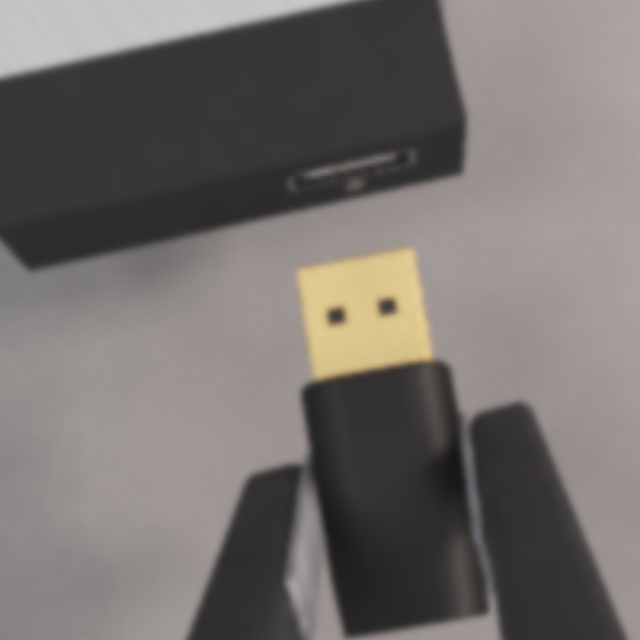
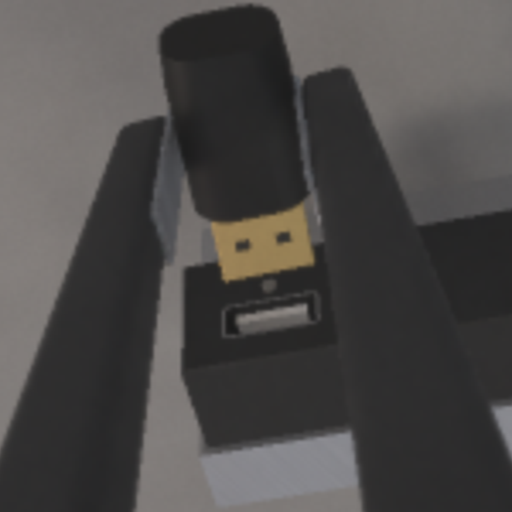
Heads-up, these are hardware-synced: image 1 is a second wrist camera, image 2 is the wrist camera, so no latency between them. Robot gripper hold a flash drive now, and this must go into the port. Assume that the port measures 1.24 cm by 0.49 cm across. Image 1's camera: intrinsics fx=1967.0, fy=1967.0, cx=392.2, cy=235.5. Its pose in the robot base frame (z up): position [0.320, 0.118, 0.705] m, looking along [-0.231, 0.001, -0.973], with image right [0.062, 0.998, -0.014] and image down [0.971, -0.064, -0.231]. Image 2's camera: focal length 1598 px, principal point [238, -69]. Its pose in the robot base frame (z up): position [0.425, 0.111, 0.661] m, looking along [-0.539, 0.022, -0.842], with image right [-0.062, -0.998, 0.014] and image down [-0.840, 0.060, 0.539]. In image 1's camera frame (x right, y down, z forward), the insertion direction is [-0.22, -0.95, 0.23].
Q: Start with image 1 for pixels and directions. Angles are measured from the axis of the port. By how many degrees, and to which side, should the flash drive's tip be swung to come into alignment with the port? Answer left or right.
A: 3 degrees, left

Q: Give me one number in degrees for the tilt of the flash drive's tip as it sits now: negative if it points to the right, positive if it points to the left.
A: -3°

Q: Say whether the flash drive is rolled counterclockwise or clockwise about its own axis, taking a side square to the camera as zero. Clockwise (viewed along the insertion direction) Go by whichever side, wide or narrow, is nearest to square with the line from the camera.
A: counterclockwise
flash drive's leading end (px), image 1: [355, 261]
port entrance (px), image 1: [351, 170]
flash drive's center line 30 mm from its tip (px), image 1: [404, 551]
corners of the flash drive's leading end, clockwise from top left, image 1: [295, 268], [410, 246], [414, 254], [301, 276]
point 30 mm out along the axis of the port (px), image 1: [416, 450]
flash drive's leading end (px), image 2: [268, 262]
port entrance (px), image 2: [270, 314]
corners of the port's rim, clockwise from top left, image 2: [225, 309], [315, 293], [317, 320], [225, 336]
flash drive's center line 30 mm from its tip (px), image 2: [229, 81]
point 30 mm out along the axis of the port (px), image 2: [219, 147]
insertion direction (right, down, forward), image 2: [0.22, 0.82, 0.53]
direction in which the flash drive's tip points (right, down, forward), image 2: [0.17, 0.84, 0.52]
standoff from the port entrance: 9.6 mm
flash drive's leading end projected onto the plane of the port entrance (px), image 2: [283, 312]
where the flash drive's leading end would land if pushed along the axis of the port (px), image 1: [335, 174]
